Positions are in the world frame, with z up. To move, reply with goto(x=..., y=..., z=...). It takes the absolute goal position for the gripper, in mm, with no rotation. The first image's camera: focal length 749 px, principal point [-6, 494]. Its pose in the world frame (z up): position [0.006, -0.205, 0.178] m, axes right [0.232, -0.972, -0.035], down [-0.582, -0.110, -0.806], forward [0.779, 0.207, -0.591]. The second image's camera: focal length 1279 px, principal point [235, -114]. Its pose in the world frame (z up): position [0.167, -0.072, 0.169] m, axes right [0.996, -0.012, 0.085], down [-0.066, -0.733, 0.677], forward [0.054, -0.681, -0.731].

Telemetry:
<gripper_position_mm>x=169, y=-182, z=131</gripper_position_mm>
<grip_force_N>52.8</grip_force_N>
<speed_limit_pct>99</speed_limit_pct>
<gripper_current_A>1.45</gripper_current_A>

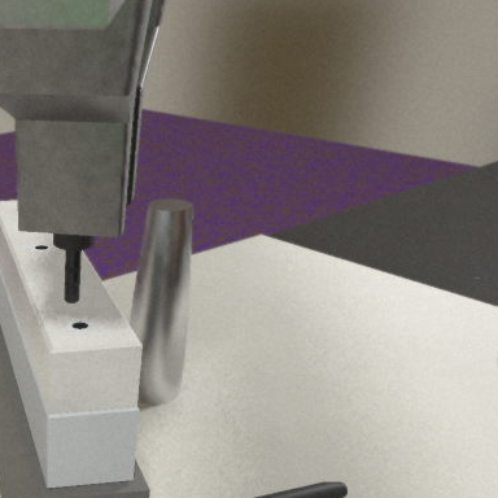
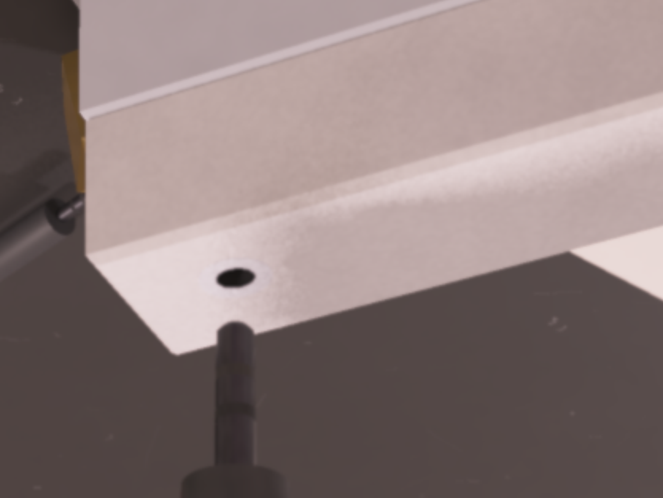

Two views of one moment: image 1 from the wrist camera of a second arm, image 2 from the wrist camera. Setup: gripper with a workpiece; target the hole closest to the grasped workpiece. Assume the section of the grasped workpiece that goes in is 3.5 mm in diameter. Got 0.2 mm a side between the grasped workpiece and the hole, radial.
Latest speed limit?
99%
